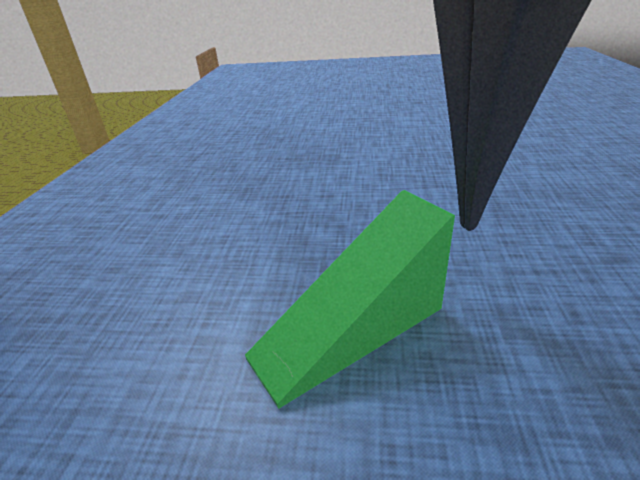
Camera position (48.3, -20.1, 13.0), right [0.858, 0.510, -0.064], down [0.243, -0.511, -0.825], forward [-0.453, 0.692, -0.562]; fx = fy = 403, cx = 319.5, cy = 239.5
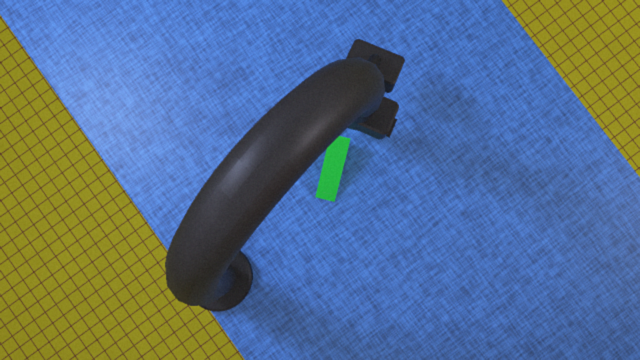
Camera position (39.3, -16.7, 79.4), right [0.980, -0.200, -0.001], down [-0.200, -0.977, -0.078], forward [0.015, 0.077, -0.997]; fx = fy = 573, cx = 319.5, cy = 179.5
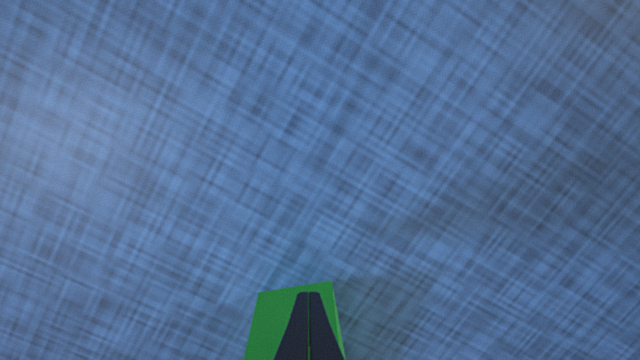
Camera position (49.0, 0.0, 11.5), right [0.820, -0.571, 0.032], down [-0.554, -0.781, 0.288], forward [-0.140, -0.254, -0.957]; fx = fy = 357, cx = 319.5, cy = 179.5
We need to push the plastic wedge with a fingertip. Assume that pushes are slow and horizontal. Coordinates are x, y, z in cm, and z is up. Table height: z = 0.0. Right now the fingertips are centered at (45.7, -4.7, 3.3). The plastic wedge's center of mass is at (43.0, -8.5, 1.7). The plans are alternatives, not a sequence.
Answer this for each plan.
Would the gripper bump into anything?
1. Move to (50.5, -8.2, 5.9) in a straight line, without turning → No
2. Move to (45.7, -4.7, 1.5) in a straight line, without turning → No
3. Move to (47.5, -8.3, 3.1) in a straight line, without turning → No
